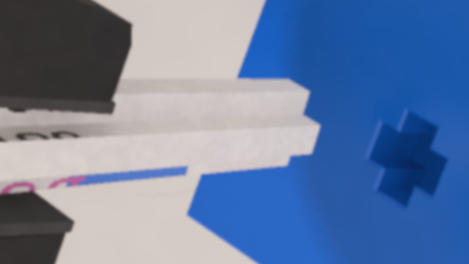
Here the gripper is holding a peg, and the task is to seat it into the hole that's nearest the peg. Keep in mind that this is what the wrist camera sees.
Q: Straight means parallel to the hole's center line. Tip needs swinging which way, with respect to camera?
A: Away from the camera.
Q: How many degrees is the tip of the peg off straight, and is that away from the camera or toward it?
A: 2°, toward the camera
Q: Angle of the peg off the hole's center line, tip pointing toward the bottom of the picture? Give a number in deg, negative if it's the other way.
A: -5
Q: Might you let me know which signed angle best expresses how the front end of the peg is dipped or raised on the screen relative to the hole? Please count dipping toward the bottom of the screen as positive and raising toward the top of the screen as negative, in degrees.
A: -5°
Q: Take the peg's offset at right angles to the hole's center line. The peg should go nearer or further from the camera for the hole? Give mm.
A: Nearer, 7 mm.
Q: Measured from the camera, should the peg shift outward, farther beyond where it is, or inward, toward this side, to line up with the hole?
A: Inward
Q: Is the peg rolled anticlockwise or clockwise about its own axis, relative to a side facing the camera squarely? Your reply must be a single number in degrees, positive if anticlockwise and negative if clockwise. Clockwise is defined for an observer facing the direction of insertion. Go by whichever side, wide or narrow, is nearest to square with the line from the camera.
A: -27
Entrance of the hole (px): [405, 159]
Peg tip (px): [287, 122]
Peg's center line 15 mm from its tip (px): [137, 129]
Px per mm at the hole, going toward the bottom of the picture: 10.6
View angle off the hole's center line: 38°
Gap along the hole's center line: 8 mm
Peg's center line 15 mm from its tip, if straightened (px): [142, 113]
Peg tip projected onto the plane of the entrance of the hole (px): [347, 126]
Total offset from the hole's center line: 8 mm
